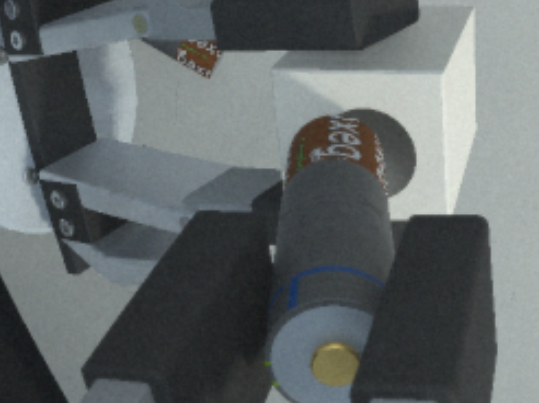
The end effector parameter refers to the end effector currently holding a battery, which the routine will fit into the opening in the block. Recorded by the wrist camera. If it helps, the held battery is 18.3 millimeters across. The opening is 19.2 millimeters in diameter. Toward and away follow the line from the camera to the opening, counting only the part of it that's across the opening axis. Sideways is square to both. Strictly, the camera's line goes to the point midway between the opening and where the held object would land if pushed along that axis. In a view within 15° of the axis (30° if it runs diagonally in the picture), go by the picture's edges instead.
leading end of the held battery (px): (335, 159)
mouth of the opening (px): (367, 155)
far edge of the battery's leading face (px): (315, 199)
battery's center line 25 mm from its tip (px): (334, 219)
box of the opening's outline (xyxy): [319, 108, 416, 200]
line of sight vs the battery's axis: 22.7°
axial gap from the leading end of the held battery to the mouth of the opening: 2.1 mm
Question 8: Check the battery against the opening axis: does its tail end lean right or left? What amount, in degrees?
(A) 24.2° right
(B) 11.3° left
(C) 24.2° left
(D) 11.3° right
D
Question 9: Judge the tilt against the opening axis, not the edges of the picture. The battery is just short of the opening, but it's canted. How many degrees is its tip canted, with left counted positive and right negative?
+11.3°
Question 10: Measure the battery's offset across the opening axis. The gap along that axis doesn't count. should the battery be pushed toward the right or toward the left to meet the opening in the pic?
toward the right
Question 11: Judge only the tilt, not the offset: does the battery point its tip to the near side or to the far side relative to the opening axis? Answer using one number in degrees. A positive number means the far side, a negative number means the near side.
8.2
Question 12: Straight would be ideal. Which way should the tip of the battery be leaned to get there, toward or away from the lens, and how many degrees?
Toward the lens, 8.2°
